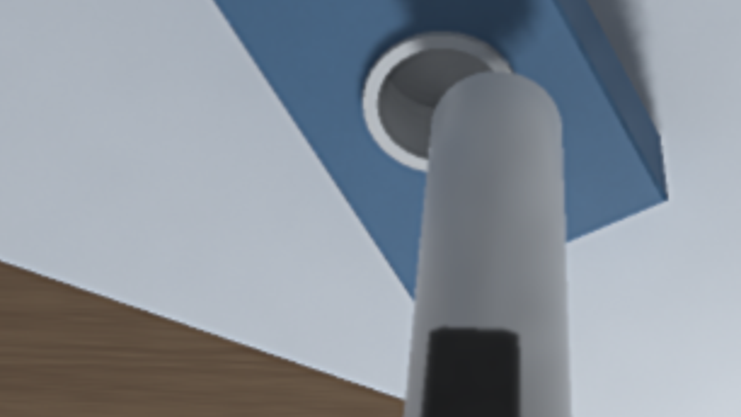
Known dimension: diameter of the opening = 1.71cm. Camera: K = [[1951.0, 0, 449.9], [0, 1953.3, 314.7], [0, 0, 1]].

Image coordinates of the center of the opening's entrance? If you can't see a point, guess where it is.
[442, 106]
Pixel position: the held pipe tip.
[496, 131]
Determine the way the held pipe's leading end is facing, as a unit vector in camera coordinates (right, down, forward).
[0.03, -0.52, 0.85]
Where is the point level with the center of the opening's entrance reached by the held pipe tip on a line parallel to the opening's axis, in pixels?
[496, 103]
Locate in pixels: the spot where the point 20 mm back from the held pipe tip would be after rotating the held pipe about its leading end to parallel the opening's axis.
[496, 218]
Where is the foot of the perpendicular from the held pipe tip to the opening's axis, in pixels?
[440, 133]
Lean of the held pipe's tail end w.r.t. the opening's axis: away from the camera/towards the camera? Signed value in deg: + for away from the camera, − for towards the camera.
-5.3
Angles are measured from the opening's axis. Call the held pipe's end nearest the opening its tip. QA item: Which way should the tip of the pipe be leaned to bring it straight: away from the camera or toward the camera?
The tip should be leaned 5.3° toward the camera.
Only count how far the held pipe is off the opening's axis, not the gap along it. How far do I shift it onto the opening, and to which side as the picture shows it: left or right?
7.1 mm to the left
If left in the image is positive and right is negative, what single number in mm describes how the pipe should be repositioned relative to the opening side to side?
+7.1 mm
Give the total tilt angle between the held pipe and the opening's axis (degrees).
5.3
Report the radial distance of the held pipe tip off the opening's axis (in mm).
7.1
